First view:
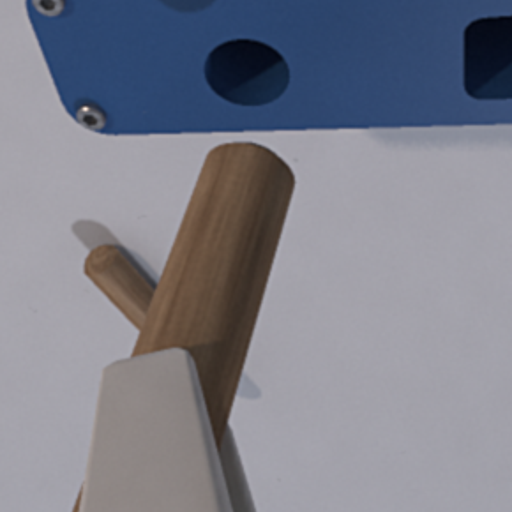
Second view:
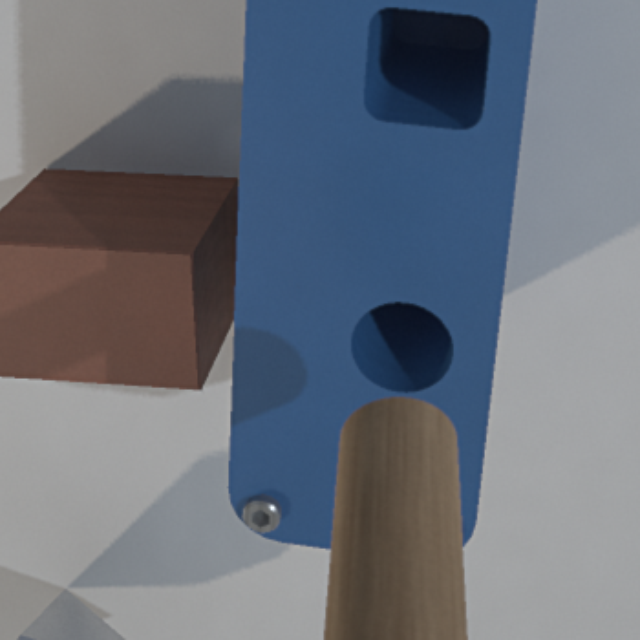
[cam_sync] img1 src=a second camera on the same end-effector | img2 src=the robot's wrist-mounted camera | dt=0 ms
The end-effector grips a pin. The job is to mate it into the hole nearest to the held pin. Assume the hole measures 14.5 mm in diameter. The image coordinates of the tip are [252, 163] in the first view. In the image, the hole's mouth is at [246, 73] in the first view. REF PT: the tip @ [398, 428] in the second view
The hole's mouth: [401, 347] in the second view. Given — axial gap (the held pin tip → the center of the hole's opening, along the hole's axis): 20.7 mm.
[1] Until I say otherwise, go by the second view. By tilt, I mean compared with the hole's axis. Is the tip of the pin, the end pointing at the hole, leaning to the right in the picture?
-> No
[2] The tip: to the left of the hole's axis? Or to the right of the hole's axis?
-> right
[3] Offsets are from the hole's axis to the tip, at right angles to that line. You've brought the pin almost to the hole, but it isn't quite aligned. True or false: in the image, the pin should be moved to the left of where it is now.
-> True
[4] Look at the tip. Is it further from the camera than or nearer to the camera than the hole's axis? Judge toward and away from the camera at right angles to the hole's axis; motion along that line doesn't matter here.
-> nearer
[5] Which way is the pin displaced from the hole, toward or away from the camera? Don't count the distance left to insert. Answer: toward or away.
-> toward
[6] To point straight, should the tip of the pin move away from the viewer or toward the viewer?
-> away
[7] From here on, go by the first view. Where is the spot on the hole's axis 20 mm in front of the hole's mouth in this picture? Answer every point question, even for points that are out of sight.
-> [228, 153]
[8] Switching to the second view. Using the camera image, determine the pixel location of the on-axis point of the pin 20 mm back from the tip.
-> [396, 588]
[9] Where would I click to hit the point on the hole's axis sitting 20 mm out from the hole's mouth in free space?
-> [385, 447]
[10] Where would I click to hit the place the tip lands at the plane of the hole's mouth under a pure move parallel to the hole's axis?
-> [414, 327]
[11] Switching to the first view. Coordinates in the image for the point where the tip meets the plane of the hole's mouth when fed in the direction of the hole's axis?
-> [268, 79]
